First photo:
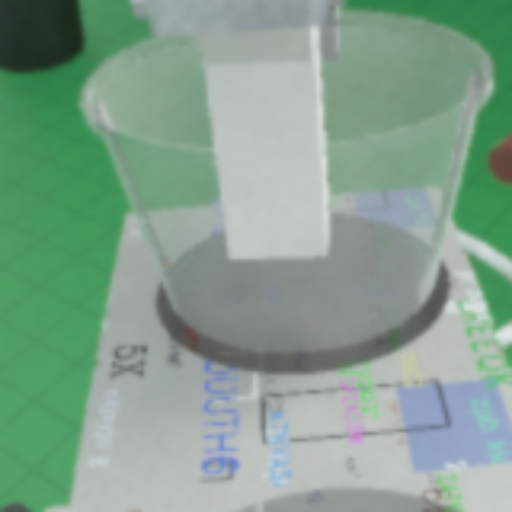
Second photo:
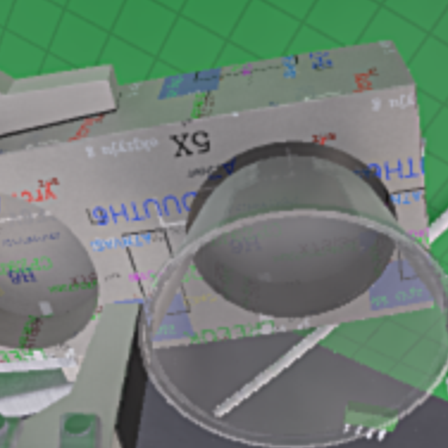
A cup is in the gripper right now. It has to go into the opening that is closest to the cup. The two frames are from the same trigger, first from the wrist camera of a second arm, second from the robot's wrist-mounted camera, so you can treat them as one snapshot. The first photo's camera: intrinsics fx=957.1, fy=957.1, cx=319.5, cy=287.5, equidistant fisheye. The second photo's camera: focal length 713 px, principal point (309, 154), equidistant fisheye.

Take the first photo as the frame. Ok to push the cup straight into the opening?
Yes. It's lined up and straight, so slide it straight in.
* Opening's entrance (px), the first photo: (302, 283)
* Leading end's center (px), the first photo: (301, 273)
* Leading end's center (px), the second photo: (292, 241)
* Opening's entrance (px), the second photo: (292, 236)
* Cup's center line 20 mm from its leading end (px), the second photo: (296, 294)
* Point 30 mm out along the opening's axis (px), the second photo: (298, 318)
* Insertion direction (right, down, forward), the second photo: [-0.06, -0.45, 0.89]
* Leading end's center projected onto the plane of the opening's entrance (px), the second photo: (292, 236)
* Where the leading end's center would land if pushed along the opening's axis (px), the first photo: (301, 283)

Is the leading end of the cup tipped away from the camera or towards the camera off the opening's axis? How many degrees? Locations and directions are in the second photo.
0 degrees

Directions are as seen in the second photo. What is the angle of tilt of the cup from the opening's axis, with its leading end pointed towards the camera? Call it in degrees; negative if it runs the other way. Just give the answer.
0

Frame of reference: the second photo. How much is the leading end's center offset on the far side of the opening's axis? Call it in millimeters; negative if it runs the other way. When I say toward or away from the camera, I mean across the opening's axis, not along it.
0

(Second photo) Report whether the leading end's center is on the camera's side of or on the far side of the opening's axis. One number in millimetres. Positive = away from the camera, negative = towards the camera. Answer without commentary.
0
